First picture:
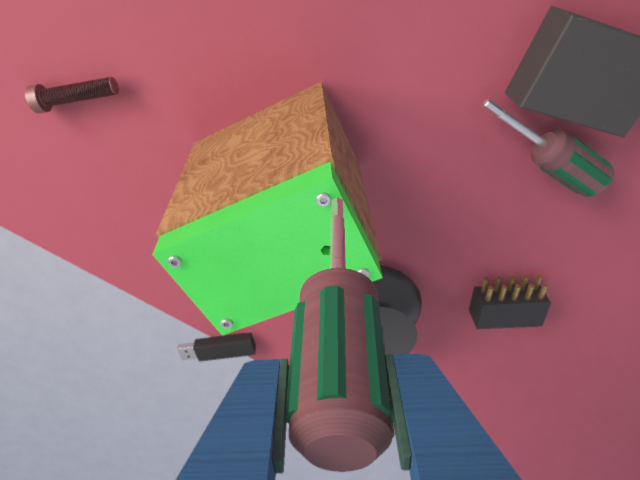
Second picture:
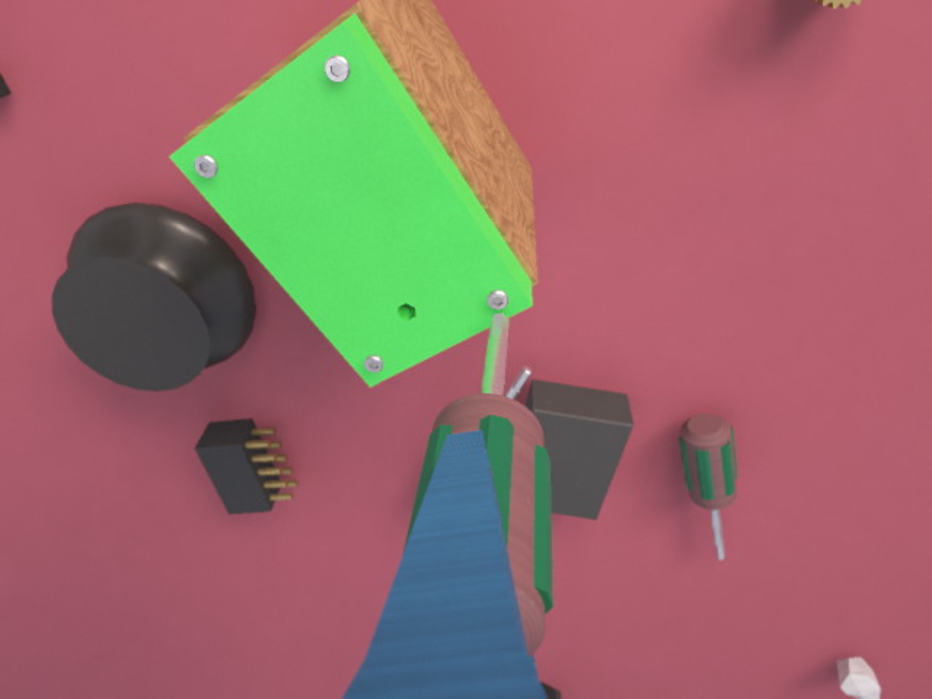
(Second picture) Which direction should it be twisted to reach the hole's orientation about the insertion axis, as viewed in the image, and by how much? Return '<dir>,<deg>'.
counterclockwise,21
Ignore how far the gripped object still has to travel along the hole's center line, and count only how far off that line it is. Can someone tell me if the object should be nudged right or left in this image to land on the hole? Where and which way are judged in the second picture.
It should be nudged left.
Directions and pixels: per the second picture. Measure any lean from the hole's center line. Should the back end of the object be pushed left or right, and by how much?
Right, 2°
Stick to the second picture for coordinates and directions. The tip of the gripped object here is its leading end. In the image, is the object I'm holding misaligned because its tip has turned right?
Yes
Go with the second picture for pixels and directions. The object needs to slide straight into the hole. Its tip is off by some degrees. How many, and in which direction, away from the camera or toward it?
3 degrees, away from the camera.
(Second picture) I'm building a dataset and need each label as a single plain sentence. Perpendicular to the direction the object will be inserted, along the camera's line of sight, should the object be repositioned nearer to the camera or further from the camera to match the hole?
It should be repositioned further from the camera.
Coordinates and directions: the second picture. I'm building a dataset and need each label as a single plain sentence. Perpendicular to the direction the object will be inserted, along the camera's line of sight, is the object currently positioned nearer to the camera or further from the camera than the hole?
It is positioned nearer to the camera.
